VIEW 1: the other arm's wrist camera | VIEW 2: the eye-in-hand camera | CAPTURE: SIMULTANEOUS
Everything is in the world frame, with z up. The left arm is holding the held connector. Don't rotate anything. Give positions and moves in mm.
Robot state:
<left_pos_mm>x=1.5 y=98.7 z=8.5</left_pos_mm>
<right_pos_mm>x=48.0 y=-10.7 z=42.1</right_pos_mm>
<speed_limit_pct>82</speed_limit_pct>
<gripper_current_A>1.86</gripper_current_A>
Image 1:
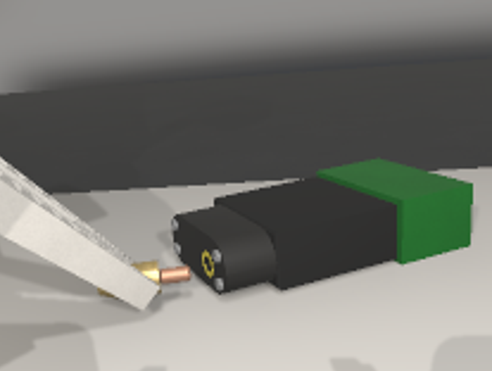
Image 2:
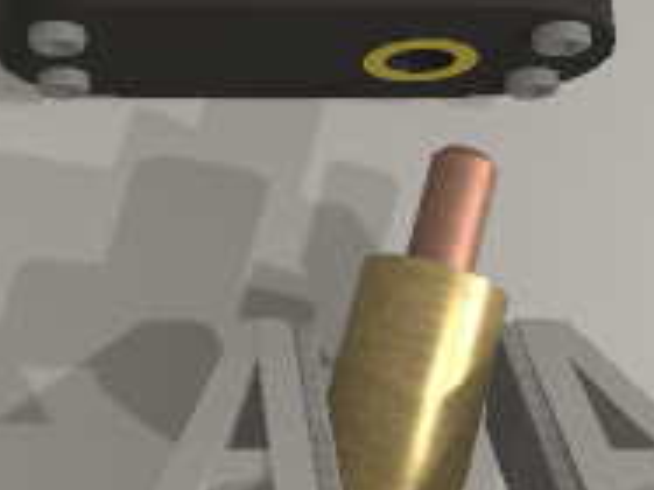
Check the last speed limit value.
82%
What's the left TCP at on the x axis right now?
1.5
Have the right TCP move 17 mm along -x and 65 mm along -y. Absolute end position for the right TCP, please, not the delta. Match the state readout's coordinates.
x=31.0 y=-75.7 z=42.1
